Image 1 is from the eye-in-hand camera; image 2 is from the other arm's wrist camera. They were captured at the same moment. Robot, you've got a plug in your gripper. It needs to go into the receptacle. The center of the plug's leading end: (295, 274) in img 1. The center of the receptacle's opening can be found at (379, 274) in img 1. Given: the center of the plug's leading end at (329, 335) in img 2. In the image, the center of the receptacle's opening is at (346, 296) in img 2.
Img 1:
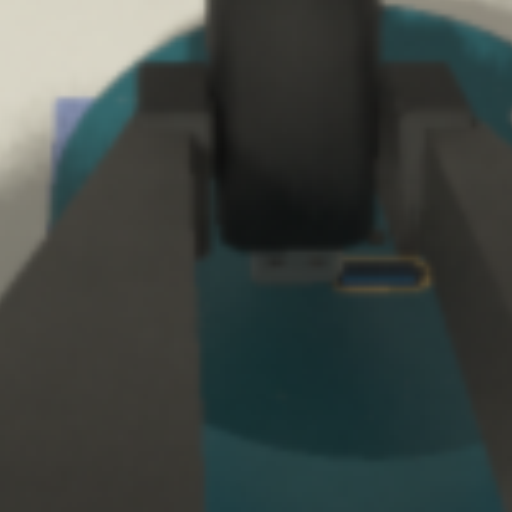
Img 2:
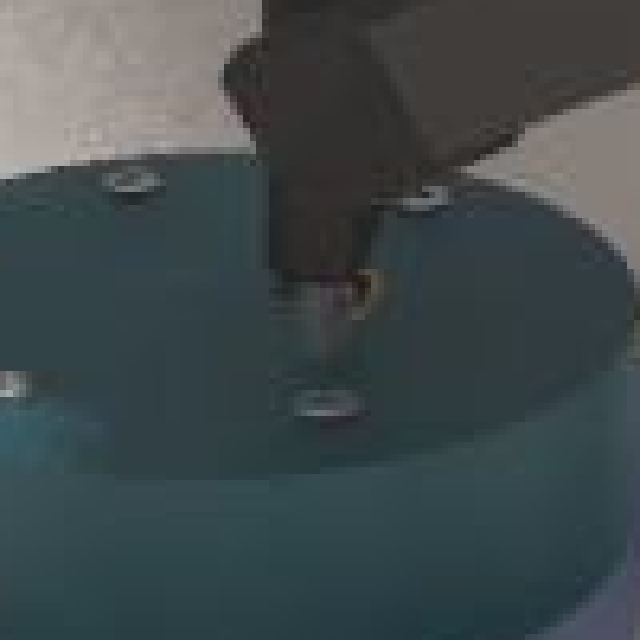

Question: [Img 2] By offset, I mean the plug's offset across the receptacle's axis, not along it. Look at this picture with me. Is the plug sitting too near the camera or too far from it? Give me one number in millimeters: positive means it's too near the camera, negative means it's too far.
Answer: +7.5 mm

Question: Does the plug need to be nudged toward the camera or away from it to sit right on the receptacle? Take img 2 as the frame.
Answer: Away from it

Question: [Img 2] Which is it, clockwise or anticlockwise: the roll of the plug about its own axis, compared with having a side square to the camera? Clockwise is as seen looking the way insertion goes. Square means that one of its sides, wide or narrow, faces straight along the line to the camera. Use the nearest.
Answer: clockwise

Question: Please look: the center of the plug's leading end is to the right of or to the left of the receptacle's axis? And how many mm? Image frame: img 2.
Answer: 1.2 mm left
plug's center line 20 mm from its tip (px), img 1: (294, 124)
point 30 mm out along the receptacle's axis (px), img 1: (409, 33)
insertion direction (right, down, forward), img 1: [0.00, 0.75, 0.67]
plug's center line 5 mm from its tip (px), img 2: (328, 268)
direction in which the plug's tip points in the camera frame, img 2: [-0.02, 0.87, 0.49]
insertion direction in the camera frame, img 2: [0.00, 0.90, 0.43]
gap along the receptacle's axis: 0.4 mm
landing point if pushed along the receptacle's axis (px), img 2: (329, 340)
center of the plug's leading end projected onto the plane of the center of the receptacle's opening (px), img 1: (295, 277)

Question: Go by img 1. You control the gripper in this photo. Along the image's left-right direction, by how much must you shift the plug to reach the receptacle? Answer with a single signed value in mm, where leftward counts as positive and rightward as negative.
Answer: -7.5 mm

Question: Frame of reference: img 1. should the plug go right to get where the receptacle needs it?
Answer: yes

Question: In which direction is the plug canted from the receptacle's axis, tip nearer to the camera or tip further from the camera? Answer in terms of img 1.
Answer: further
